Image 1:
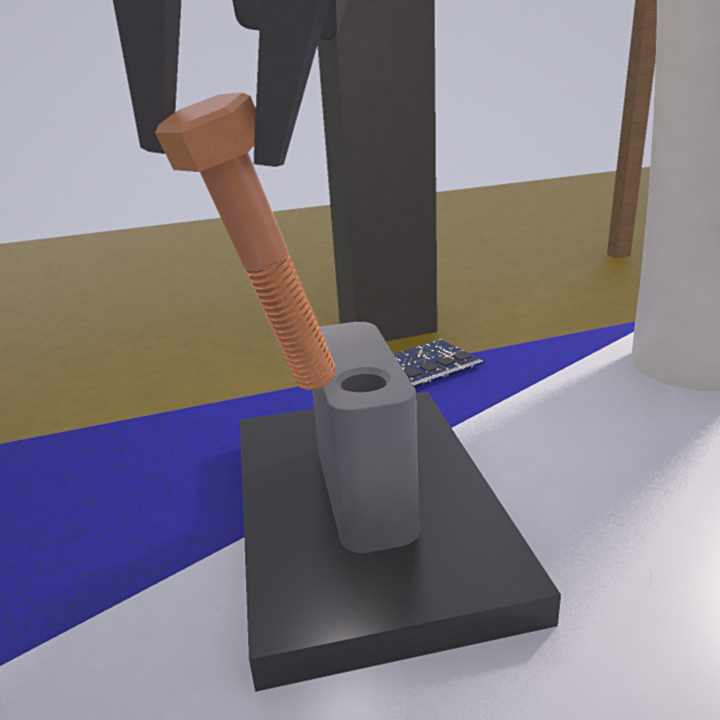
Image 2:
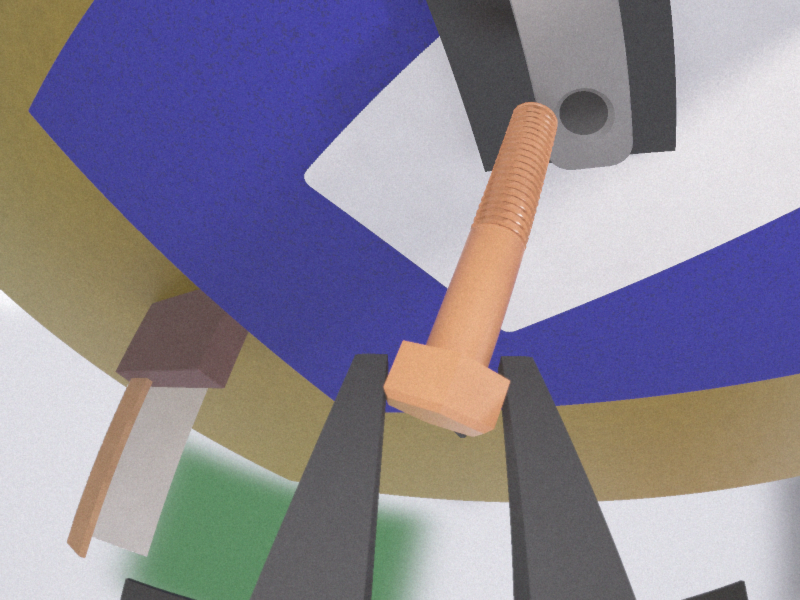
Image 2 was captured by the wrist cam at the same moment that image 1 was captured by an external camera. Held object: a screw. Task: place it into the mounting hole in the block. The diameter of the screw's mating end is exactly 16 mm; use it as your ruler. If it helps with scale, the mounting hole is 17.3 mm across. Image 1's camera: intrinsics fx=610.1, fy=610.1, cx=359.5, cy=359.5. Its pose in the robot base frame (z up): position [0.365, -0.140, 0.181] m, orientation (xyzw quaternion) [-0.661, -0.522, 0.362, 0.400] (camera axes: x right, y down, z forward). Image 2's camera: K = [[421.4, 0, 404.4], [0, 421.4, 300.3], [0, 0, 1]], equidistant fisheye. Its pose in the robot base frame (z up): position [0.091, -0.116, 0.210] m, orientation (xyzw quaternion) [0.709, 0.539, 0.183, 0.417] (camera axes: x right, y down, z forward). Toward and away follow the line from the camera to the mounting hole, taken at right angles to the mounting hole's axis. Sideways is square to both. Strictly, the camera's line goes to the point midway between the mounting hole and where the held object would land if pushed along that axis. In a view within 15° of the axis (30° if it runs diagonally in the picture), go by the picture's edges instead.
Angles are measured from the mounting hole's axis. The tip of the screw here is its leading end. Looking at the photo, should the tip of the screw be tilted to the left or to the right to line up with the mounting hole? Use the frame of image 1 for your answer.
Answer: To the left.
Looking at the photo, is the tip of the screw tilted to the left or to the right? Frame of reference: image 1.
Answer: To the right.
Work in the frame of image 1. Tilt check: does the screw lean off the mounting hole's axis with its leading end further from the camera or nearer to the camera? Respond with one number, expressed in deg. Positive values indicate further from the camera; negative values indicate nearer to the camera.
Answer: 11
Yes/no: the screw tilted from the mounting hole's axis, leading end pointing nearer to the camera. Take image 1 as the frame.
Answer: No
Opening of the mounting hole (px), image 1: (363, 379)
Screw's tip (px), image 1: (317, 377)
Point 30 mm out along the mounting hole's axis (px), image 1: (358, 303)
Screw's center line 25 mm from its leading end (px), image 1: (294, 323)
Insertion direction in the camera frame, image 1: [0.06, 0.91, 0.42]
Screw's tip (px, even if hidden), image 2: (535, 119)
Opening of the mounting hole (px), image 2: (584, 116)
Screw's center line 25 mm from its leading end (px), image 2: (519, 170)
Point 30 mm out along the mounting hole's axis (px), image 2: (599, 165)
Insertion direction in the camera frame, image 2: [0.19, -0.79, 0.59]
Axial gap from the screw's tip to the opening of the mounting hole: 2.4 mm
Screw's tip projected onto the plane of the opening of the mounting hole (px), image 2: (535, 116)
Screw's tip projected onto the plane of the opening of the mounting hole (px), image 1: (317, 382)
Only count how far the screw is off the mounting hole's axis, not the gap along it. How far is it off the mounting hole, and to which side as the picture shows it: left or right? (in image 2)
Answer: 16.8 mm to the left
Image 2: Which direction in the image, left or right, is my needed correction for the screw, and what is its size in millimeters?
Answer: Right, 16.8 mm
